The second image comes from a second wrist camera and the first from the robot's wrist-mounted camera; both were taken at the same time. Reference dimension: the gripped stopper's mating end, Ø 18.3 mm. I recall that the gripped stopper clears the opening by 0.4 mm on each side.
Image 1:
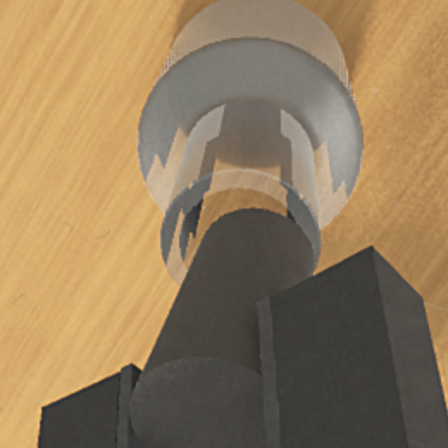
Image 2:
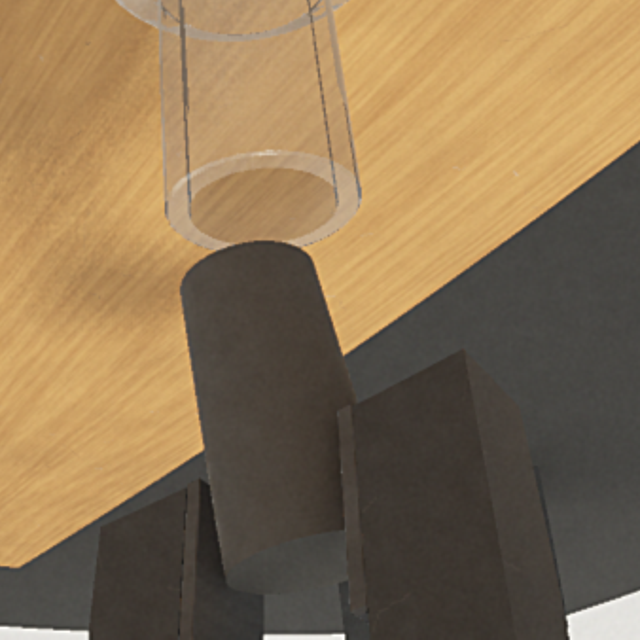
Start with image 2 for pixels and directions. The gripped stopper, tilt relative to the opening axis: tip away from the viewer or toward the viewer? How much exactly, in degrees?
6° away
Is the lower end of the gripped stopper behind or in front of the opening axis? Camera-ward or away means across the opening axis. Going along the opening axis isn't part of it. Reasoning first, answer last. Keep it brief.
Image 2: tip at x=247, y=281, opening at x=263, y=208
Image 1: tip at x=256, y=258, opening at x=240, y=244
Let g be the gap along the axis, d the offset away from image 2's camera, and s the offset to the right in image 2
s ≈ -2.9 mm
In image 2 it looks 8.9 mm out along the axis: 0.86 g + 0.51 d + 0.01 s = 8.9
In image 1 it looks 1.8 mm out along the axis: 0.41 g - 0.91 d + 0.1 s = 1.8
Solving: g = 9.3 mm, d = 1.9 mm
Final answer: Behind
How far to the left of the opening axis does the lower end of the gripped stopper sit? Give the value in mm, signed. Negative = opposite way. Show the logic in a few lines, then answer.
Tip at x=247, y=281, opening at x=263, y=208
Gap along the axis ≈ 9.3 mm
Pushed straight in, it lands at x=242, y=217
Its miss has a component of 22.3 px to the left
Scale that way ≈ 7.8 px/mm
Offset = 22.3 / 7.8 = 2.9 mm
Final answer: 2.9
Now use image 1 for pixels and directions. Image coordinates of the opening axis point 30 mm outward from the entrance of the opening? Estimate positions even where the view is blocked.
x=230, y=338
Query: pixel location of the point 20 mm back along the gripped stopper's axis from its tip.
x=235, y=336
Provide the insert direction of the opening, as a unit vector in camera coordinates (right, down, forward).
[0.05, -0.19, 0.98]
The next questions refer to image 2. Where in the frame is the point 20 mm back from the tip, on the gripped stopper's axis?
x=280, y=423
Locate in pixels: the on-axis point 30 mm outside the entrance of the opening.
x=286, y=431
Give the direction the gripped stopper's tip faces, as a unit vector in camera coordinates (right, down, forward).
[-0.22, -0.72, 0.66]
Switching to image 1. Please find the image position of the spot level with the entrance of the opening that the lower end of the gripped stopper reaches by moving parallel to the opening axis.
x=258, y=234
